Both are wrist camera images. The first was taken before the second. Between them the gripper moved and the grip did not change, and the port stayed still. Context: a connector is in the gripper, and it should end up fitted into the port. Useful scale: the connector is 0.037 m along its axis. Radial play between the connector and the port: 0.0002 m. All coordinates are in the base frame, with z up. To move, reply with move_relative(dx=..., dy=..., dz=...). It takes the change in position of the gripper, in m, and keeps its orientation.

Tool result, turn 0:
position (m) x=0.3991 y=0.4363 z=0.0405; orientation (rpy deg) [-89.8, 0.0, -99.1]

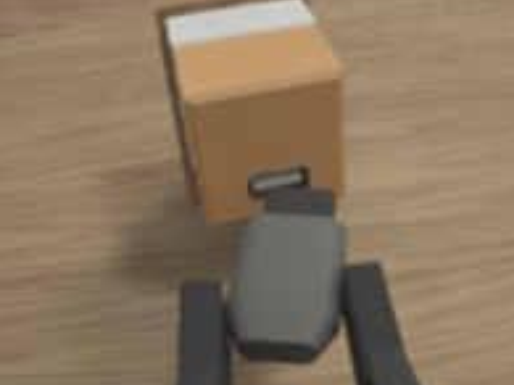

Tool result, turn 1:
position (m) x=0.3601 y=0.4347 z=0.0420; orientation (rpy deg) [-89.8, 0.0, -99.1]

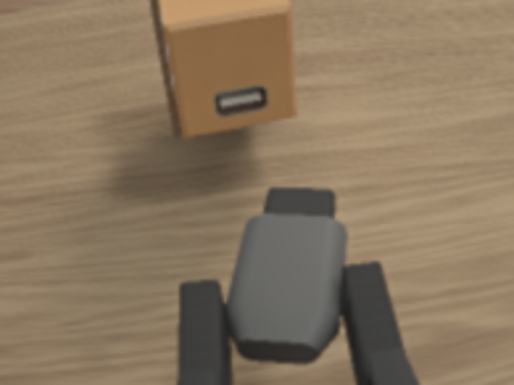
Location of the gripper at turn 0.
x=0.3991 y=0.4363 z=0.0405
